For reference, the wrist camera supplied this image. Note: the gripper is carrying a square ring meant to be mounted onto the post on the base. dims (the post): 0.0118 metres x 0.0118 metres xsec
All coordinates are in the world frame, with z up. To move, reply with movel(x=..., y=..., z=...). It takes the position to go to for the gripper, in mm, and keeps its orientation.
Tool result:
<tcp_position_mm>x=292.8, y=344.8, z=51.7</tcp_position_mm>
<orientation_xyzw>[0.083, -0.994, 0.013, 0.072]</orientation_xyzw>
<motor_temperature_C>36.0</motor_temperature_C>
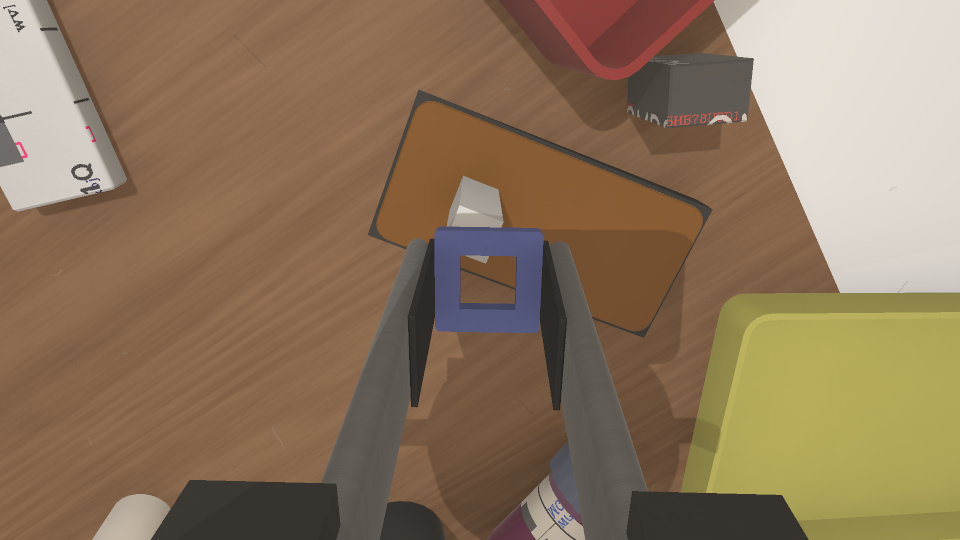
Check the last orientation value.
[0.083, -0.994, 0.013, 0.072]
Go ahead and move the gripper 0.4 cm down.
movel(x=292.8, y=344.8, z=47.7)
